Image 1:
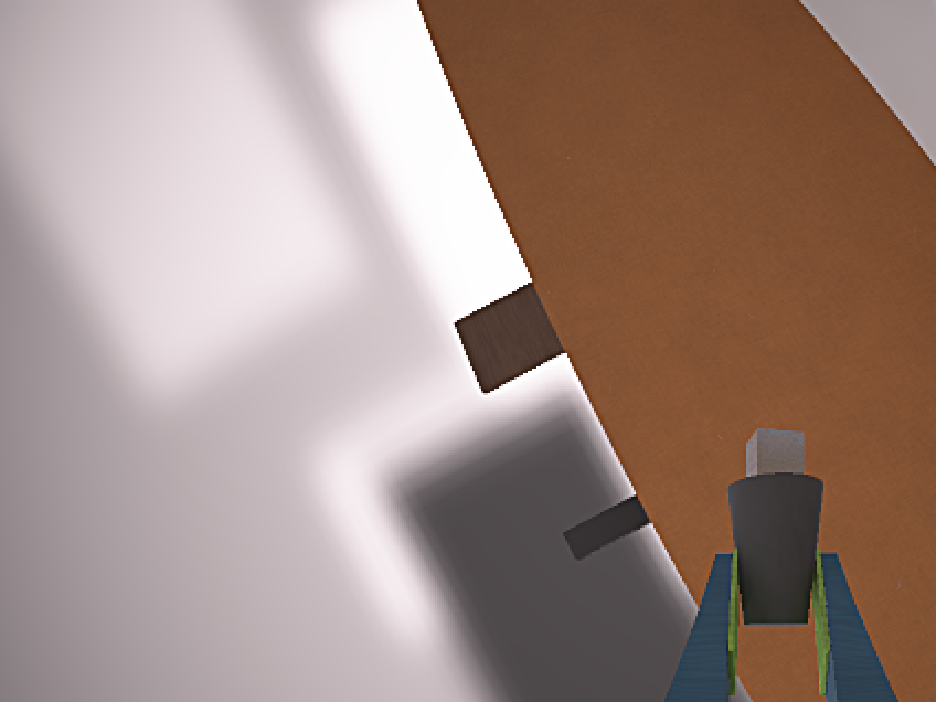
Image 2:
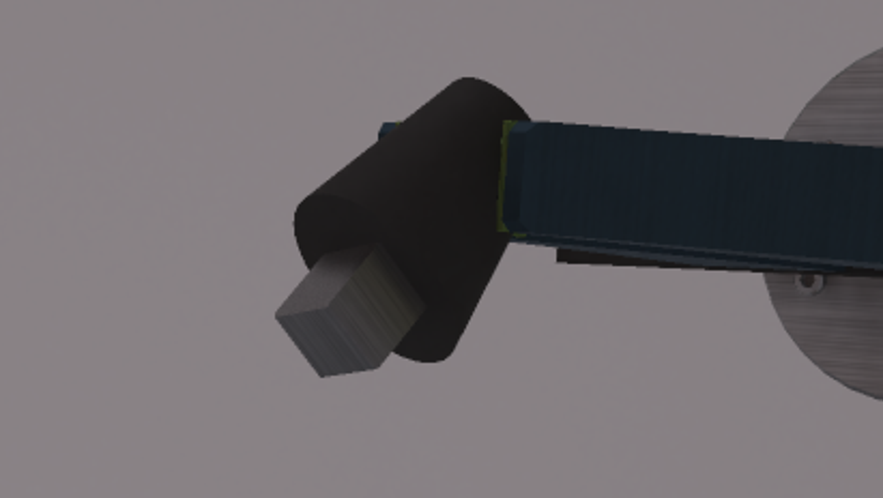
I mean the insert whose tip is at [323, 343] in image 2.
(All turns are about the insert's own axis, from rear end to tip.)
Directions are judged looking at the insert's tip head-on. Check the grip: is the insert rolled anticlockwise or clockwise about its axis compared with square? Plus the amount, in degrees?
13.4 degrees anticlockwise
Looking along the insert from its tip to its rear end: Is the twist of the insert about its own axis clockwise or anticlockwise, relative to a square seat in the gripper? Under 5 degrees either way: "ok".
Anticlockwise
